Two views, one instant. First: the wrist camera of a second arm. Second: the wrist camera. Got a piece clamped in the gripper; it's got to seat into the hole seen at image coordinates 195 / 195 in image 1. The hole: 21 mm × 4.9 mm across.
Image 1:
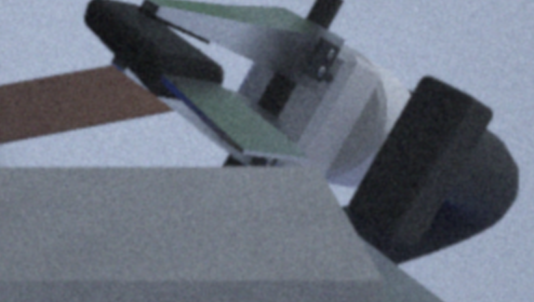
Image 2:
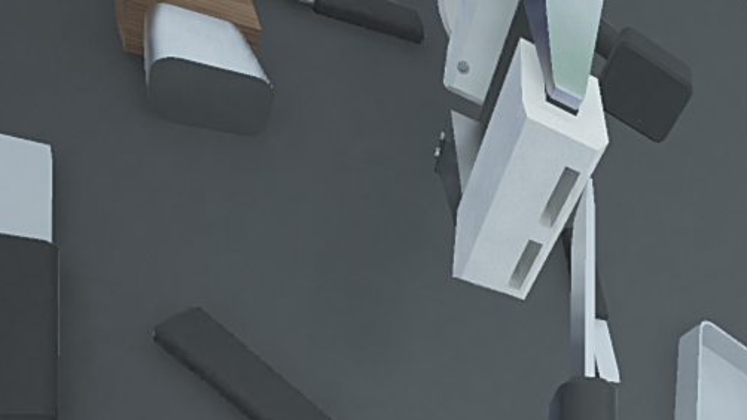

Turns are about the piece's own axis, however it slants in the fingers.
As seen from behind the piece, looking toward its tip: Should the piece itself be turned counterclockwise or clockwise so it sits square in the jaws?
counterclockwise
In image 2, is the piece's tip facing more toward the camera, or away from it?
away
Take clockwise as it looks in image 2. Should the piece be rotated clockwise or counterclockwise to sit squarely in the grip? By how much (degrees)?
14 degrees counterclockwise
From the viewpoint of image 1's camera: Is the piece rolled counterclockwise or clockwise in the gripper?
counterclockwise
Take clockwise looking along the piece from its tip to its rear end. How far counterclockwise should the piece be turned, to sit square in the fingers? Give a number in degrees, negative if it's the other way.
-14
